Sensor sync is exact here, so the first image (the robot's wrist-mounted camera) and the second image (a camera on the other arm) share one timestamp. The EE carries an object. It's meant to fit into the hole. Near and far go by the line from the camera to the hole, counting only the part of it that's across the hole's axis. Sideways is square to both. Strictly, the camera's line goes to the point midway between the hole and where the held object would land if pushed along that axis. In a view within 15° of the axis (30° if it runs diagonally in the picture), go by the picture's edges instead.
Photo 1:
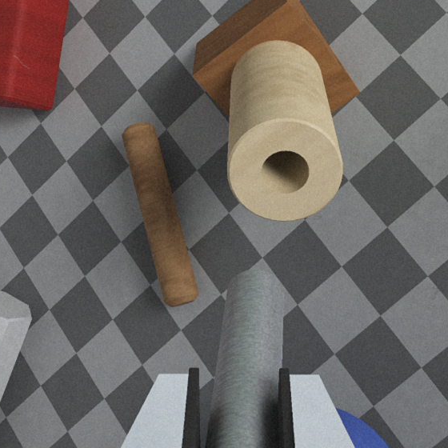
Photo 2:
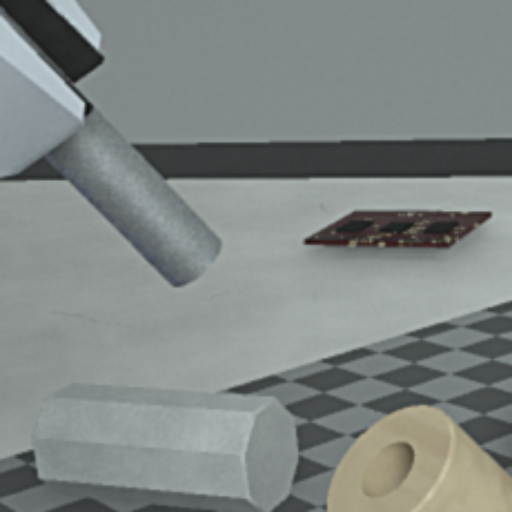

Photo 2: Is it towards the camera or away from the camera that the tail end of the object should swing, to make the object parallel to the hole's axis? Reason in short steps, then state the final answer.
If it were straight, the object would be seen about 65° from end-on
It's seen about 67° from end-on
Its tail end leans 67 - 65 = 2° away from the camera, so its tip points towards the camera
Final answer: towards
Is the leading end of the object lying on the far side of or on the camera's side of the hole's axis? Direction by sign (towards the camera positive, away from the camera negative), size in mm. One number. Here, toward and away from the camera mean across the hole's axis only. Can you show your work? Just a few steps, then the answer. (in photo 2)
Photo 2: tip at x=195, y=262, hole at x=387, y=469
Photo 1: tip at x=255, y=294, hole at x=285, y=172
Let g be the gap along the axis, d the offset away from photo 2's camera, and s the offset downward in photo 2
s ≈ -2.7 mm
In photo 2 it looks 30.6 mm out along the axis: 0.82 g + 0.57 d + 0.01 s = 30.6
In photo 1 it looks -5.2 mm across the axis (right is positive): -0.91 d + 0.41 s = -5.2
Solving: g = 34.2 mm, d = 4.5 mm
Final answer: -4.5
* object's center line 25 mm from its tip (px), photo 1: x=243, y=435
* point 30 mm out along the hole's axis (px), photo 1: x=295, y=275
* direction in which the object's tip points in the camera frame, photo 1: [0.04, -0.40, 0.92]
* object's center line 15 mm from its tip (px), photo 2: x=100, y=164
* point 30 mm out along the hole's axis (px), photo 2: x=218, y=316
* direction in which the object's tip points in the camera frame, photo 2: [0.56, 0.62, 0.55]
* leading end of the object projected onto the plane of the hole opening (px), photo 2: x=387, y=438
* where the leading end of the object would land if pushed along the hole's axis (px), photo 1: x=253, y=172
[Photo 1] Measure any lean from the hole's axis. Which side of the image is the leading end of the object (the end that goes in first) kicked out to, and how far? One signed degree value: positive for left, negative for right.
-3°
